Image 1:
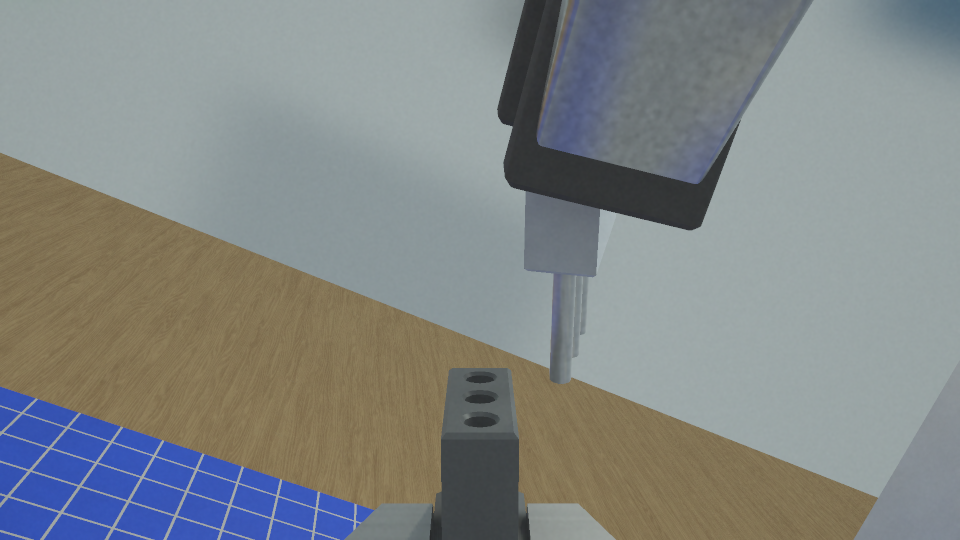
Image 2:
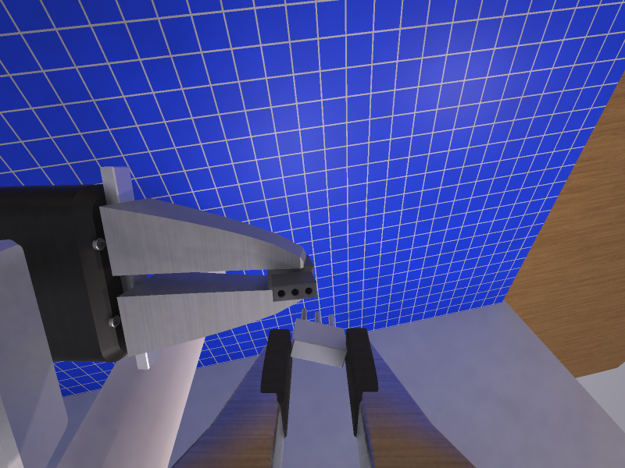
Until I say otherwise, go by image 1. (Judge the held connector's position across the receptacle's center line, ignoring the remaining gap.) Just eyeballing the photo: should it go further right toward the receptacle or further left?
It should go further left.

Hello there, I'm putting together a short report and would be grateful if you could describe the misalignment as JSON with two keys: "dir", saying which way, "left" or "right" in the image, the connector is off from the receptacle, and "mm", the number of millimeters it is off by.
{"dir": "right", "mm": 8.2}

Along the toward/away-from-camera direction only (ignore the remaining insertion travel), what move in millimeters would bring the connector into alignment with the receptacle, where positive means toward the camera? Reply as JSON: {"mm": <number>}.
{"mm": 8.6}

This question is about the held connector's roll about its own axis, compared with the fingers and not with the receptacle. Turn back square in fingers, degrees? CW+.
-15°

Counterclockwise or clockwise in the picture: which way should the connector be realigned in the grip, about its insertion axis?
counterclockwise

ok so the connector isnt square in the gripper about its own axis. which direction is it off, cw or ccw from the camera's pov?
cw

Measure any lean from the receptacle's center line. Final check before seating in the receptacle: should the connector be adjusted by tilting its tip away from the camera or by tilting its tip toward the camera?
It should be adjusted by tilting its tip 10° toward the camera.

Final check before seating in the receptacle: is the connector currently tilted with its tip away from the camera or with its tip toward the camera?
It is tilted with its tip 10° away from the camera.

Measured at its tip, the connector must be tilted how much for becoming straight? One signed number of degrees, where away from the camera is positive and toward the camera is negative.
-10°

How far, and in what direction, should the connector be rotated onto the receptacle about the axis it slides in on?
15 degrees counterclockwise

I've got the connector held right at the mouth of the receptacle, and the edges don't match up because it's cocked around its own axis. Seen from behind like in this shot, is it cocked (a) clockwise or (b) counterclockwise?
a
